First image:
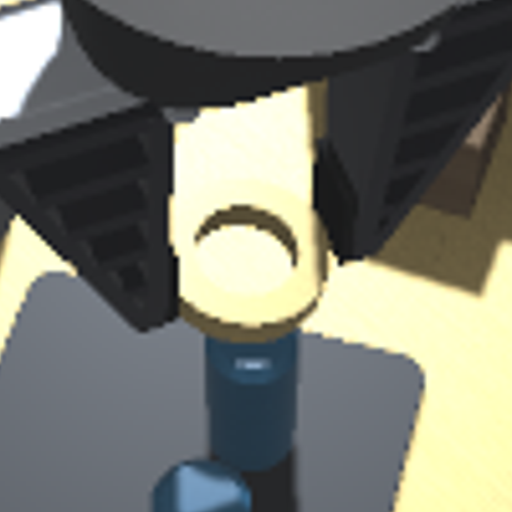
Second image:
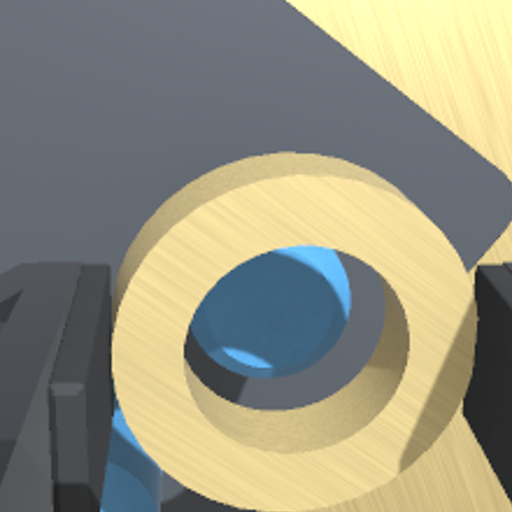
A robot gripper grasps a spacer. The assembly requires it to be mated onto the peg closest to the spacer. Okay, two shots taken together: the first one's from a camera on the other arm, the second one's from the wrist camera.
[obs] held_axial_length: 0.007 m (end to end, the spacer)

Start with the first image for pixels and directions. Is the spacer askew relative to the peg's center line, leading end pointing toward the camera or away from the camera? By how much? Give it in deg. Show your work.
If it were straight, the spacer would be seen about 33° from end-on
It's seen about 32° from end-on
Its back end leans 33 - 32 = 1° toward the camera, so its leading end points away from the camera
So: away, 1°
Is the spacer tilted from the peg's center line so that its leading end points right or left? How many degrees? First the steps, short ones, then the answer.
Leading end at (241, 270)
10 mm back along its center line: (248, 238)
If it were straight, that would be at (241, 236)
The difference has a component of 6.6 px right
At about 6.1 px/mm, that's 6.6 / 6.1 = 1.1 mm
Its back end leans asin(1.1 / 10) = 6° that way, so its leading end points left
So: left, 6°
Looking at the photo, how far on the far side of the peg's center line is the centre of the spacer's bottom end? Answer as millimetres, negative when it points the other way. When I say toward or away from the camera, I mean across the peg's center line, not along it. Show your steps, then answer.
The first image: leading end at (241, 270), peg at (252, 336)
The second image: leading end at (281, 317), peg at (269, 308)
Let g be the gap along the axis, d the offset away from the first image's camera, and s the offset to the right in the first image
s ≈ -2.0 mm
In the first image it looks 11.1 mm out along the axis: 0.52 g + 0.86 d = 11.1
In the second image it looks 0.9 mm out along the axis: 0.35 g - 0.75 d + 0.56 s = 0.9
Solving: g = 14.6 mm, d = 4.1 mm
So: 4.1
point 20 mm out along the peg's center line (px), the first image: (253, 273)
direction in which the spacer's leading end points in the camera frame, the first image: [-0.10, 0.56, 0.82]
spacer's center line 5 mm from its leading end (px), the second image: (293, 343)
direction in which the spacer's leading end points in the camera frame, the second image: [-0.09, -0.31, 0.95]
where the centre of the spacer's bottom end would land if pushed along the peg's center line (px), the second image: (267, 264)
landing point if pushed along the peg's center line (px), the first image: (241, 316)
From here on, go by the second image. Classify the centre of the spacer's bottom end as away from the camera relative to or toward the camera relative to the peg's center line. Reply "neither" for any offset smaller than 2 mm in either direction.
toward
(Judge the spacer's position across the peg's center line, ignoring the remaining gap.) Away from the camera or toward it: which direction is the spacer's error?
Toward the camera.
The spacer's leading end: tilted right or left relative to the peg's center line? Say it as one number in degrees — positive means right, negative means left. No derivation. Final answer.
-4
